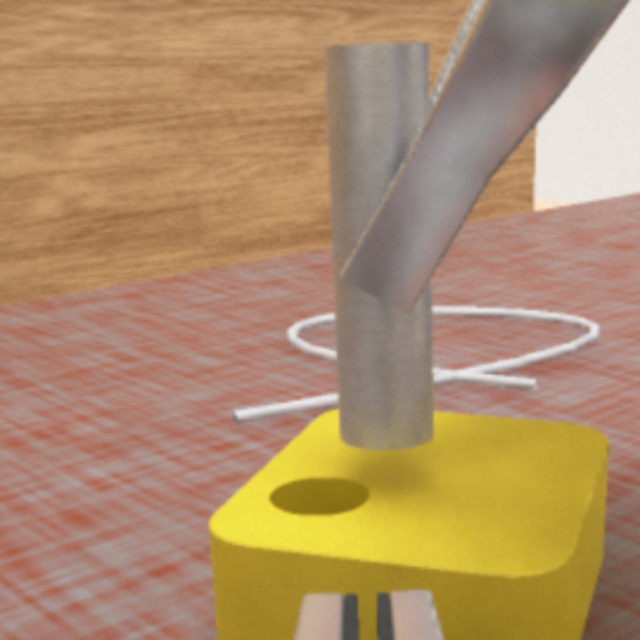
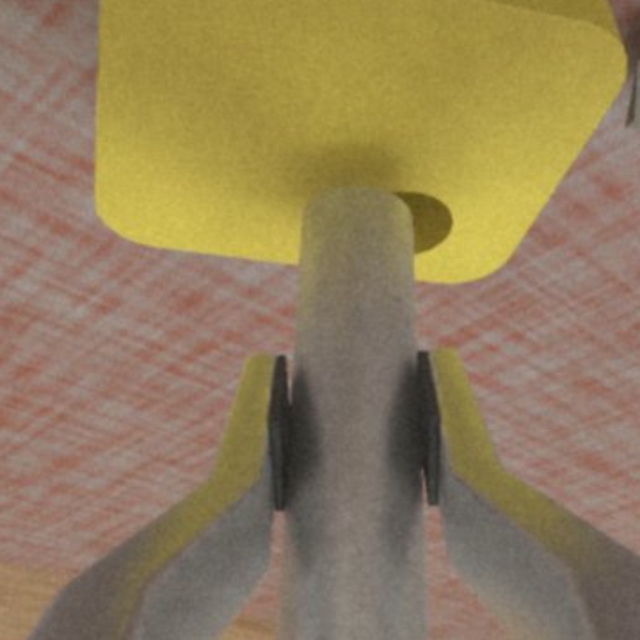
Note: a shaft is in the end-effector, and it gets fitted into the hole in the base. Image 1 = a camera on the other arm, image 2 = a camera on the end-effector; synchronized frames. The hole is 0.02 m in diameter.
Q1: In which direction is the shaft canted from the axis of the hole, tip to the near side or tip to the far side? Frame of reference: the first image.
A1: Near side
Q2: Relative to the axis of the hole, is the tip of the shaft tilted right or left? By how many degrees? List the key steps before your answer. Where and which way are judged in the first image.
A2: Tip at x=386, y=435
50 mm back along its center line: x=380, y=182
If it were straight, that would be at x=383, y=183
The difference has a component of 3.1 px left
At about 5.33 px/mm, that's 3.1 / 5.33 = 0.6 mm
Its tail end leans asin(0.6 / 50) = 1° that way, so its tip points right
Answer: Right, 1°
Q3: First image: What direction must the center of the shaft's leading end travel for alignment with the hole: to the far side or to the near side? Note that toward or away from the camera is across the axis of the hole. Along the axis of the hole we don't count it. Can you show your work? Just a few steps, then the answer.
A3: The first image: tip at x=386, y=435, hole at x=319, y=495
The second image: tip at x=357, y=222, hole at x=401, y=225
Let g be the gap along the axis, d the offset away from the first image's camera, and s the offset to the right in the first image
s ≈ 13.7 mm
In the first image it looks 11.6 mm out along the axis: 0.92 g + 0.39 d - 0.01 s = 11.6
In the second image it looks -7.5 mm across the axis (right is positive): -1.0 d + 0.02 s = -7.5
Solving: g = 9.5 mm, d = 7.8 mm
Answer: Near side
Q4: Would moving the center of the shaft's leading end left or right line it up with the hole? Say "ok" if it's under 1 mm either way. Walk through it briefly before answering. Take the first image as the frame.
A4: Tip at x=386, y=435, hole at x=319, y=495
Gap along the axis ≈ 9.5 mm
Pushed straight in, it lands at x=387, y=479
Its miss has a component of 68.1 px right
Scale that way ≈ 4.97 px/mm
Offset = 68.1 / 4.97 = 13.7 mm
Answer: Left
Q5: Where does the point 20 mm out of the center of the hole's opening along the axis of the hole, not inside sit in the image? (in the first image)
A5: x=316, y=399
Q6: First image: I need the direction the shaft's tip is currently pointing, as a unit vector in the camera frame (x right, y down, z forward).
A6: [0.03, 0.95, 0.31]
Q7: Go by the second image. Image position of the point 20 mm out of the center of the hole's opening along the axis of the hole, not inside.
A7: x=408, y=314
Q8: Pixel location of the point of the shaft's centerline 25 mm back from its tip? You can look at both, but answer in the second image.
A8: x=355, y=349
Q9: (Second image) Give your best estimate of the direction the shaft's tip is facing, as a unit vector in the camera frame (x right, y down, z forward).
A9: [0.00, -0.80, 0.60]
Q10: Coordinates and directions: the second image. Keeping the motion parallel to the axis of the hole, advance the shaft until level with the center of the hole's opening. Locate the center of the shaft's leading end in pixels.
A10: x=355, y=180
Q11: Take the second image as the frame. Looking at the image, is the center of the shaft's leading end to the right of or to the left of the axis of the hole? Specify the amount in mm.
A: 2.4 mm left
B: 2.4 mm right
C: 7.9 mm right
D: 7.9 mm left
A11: D
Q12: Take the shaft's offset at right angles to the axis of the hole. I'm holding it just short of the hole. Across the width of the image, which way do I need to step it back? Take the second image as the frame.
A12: To the right.
